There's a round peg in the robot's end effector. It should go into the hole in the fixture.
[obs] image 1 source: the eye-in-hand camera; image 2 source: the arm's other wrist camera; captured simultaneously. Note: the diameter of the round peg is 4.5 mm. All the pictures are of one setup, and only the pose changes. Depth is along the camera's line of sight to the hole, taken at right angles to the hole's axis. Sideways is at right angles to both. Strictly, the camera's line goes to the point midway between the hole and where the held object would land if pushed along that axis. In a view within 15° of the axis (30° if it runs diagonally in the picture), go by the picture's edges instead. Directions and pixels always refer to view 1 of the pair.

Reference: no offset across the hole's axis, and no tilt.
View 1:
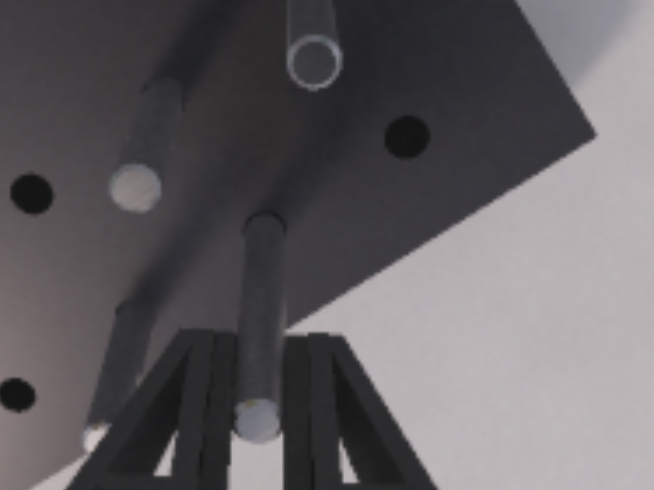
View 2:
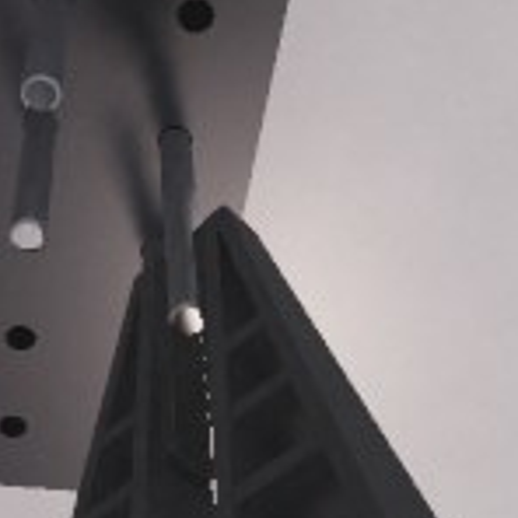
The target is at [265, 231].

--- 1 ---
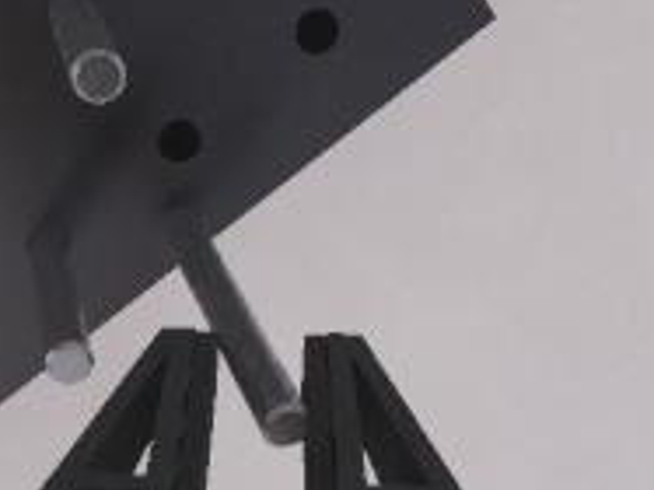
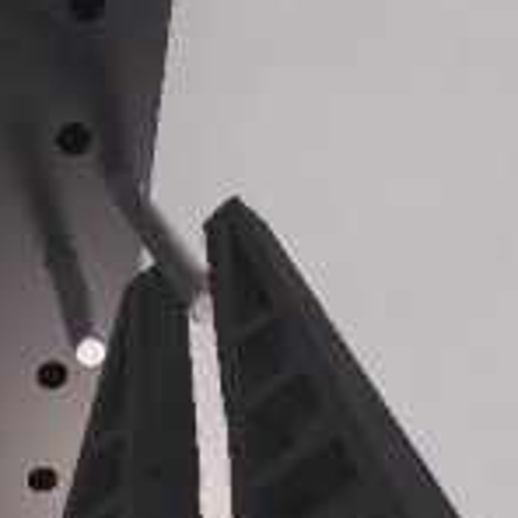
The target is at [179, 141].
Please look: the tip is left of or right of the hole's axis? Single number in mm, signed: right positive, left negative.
-4.1
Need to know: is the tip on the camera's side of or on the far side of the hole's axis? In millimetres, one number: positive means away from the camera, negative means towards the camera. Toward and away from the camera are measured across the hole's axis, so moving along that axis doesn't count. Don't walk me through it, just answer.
8.2
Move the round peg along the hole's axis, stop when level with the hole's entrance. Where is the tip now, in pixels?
[177, 219]
